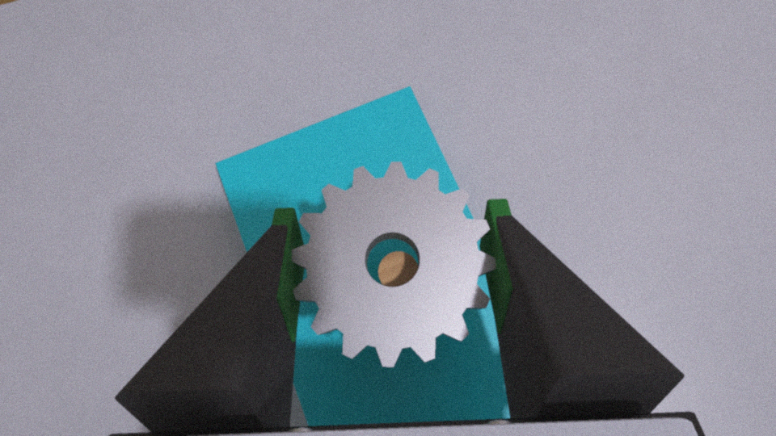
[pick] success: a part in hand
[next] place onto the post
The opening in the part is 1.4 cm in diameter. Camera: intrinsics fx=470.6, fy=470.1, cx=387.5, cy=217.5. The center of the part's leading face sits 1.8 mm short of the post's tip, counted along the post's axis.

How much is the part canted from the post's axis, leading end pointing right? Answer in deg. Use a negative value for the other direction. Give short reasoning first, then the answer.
Leading end at (392, 264)
10 mm back along its center line: (392, 258)
If it were straight, that would be at (392, 258)
The difference has a component of 0.2 px right
At about 3.98 px/mm, that's 0.2 / 3.98 = 0.1 mm
Its upper end leans asin(0.1 / 10) = 1° that way, so its leading end points left
Answer: -1
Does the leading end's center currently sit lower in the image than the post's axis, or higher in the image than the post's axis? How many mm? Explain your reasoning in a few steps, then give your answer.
Leading end at (392, 264), post at (398, 271)
Gap along the axis ≈ 1.8 mm
Pushed straight on, it lands at (392, 264)
Its miss has a component of 6.6 px toward the top of the picture
Scale that way ≈ 3.62 px/mm
Offset = 6.6 / 3.62 = 1.8 mm
Answer: Higher, 1.8 mm
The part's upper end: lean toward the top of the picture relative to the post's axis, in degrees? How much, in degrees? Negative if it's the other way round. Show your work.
Leading end at (392, 264)
10 mm back along its center line: (392, 258)
If it were straight, that would be at (392, 258)
The difference has a component of 0.0 px toward the bottom of the picture
At about 3.95 px/mm, that's 0.0 / 3.95 = 0.0 mm
Its upper end leans asin(0.0 / 10) = 0° that way
Answer: 0
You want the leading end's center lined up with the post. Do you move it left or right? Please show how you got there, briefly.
Leading end at (392, 264), post at (398, 271)
Gap along the axis ≈ 1.8 mm
Pushed straight on, it lands at (392, 264)
Its miss has a component of 5.9 px left
Scale that way ≈ 3.64 px/mm
Offset = 5.9 / 3.64 = 1.6 mm
Answer: Right
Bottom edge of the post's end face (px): (398, 292)
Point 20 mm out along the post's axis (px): (398, 261)
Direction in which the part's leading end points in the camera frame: [0.02, 0.23, 0.97]
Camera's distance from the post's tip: 13.0 cm
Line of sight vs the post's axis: 7°
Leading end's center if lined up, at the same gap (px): (398, 270)
